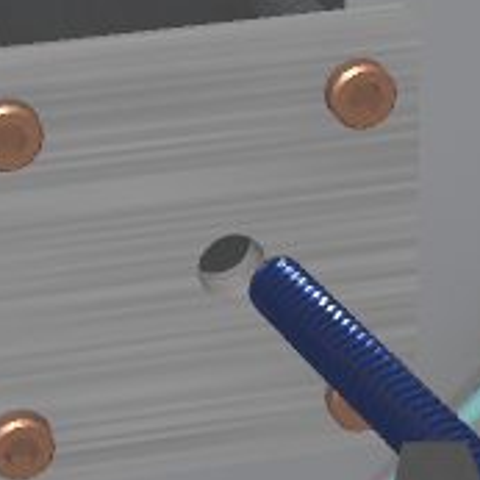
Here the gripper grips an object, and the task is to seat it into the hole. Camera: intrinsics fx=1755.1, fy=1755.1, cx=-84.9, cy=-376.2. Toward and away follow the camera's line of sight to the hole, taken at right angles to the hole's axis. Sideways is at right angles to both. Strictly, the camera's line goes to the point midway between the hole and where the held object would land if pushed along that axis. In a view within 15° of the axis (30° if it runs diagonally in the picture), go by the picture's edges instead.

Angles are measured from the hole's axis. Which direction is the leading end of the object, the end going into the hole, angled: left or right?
left

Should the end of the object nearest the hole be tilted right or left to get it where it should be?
right

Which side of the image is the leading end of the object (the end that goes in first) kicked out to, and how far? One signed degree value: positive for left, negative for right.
10°

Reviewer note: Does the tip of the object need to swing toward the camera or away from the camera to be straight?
The tip needs to swing 6° away from the camera.

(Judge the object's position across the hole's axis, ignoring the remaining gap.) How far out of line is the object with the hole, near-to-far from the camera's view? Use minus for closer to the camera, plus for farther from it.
-3.1 mm

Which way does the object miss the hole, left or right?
right

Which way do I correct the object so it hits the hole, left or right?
left
